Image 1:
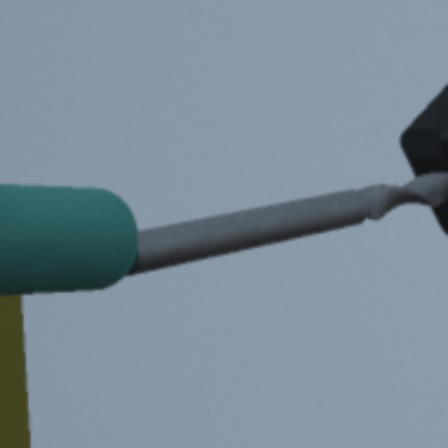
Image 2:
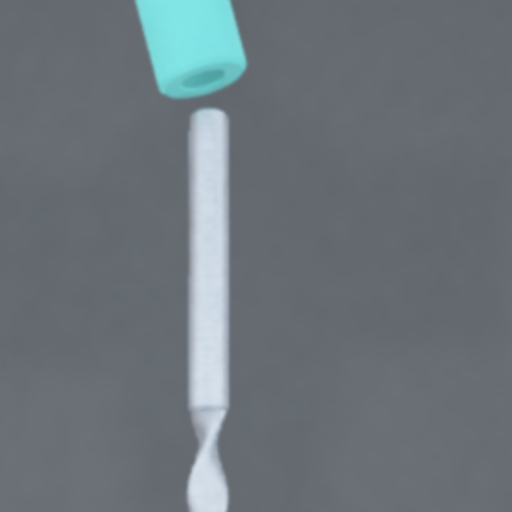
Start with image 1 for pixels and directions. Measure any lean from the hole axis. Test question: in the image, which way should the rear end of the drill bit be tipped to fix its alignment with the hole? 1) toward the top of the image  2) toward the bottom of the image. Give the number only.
2
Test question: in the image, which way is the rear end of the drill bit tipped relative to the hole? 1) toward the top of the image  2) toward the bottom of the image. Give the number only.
1
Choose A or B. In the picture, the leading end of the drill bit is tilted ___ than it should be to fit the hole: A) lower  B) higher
A
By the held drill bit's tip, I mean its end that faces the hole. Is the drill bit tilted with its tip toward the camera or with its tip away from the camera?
It's tilted 15.2° with its tip away from the camera.
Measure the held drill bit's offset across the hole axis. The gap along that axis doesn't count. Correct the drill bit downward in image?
No
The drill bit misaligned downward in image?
Yes
